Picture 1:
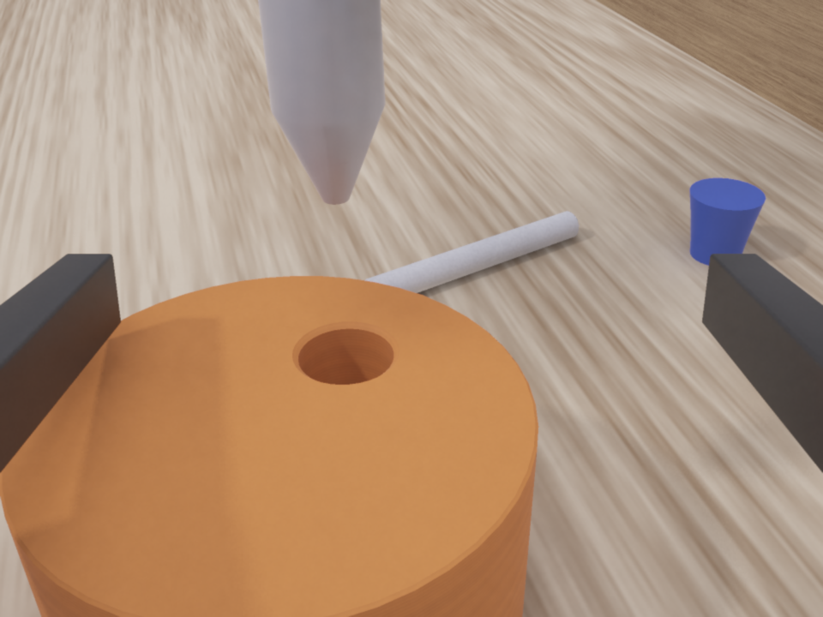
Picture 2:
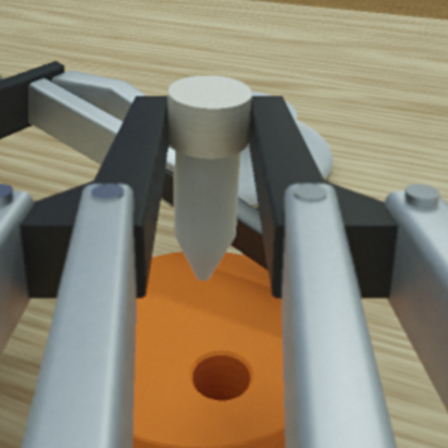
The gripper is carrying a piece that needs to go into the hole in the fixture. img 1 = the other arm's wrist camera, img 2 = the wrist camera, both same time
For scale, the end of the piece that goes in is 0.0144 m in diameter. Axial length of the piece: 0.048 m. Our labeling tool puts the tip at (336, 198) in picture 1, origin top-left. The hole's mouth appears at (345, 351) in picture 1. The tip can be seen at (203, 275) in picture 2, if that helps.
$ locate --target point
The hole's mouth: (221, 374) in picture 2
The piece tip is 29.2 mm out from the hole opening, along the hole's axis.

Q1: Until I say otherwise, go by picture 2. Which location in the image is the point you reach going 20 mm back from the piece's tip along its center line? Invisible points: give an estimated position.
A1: (205, 205)
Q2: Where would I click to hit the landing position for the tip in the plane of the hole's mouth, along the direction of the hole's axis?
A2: (203, 365)
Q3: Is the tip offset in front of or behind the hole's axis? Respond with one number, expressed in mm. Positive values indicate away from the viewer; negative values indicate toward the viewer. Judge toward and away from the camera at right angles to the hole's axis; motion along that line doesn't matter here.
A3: 2.9
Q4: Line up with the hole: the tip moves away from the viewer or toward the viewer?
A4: toward
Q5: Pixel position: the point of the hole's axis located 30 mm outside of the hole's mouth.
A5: (222, 281)
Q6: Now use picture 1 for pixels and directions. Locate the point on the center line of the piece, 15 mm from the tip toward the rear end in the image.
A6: (327, 88)
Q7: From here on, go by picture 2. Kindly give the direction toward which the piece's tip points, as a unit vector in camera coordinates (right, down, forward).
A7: [-0.03, 0.90, 0.44]
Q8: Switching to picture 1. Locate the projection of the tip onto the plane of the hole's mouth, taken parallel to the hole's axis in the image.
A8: (347, 372)
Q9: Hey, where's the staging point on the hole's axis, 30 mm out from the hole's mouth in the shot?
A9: (334, 175)
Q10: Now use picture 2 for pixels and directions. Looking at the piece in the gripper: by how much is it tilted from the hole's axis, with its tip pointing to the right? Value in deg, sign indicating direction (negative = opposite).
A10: -2.0
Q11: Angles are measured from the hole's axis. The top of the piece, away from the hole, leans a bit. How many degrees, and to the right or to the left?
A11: 2.0° to the right
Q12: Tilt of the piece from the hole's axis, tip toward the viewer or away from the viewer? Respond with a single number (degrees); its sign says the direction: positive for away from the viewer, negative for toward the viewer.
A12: 0.1
